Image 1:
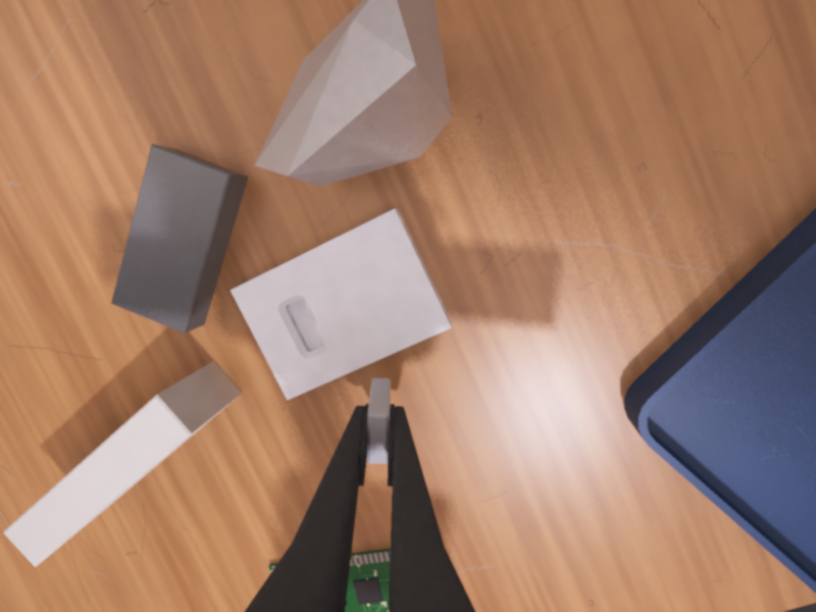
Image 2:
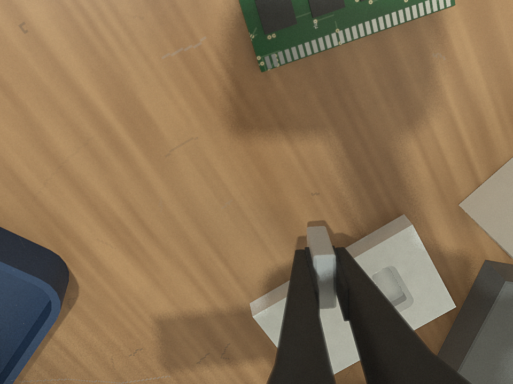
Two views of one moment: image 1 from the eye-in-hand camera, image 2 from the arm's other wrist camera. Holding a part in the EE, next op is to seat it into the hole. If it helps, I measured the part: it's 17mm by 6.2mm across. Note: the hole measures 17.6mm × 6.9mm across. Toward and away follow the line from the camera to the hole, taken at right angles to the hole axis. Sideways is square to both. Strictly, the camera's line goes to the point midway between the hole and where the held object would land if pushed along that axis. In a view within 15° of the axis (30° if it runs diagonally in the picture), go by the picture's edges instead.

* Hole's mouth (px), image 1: [303, 327]
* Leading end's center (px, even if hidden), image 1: [381, 400]
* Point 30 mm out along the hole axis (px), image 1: [269, 350]
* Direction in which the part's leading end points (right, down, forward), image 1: [-0.01, -0.32, 0.95]
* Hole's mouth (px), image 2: [391, 291]
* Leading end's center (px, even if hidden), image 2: [316, 249]
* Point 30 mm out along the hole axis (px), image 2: [427, 349]
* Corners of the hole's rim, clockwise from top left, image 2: [372, 279], [390, 269], [409, 302], [392, 311]
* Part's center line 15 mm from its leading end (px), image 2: [321, 270]
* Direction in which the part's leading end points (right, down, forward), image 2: [-0.01, -0.30, 0.95]
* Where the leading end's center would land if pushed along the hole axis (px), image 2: [314, 245]
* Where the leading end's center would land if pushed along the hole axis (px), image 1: [382, 397]

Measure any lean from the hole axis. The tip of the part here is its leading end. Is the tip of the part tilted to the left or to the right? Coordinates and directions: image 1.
The tip is tilted to the left.

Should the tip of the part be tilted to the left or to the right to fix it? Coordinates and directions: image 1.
The tip should be tilted to the right.

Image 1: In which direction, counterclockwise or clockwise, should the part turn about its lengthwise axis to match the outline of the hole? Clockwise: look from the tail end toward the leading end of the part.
Counterclockwise

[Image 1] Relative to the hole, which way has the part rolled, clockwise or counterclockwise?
Clockwise

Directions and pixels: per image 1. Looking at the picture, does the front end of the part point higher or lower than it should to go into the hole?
higher

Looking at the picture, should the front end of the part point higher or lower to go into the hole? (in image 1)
lower

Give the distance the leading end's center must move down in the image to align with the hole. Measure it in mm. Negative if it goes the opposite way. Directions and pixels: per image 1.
-23

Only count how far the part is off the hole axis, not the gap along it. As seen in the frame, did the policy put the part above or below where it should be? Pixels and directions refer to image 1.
Below

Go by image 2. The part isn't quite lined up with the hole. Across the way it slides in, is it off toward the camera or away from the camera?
toward

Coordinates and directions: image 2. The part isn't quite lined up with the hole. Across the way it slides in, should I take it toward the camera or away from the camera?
away
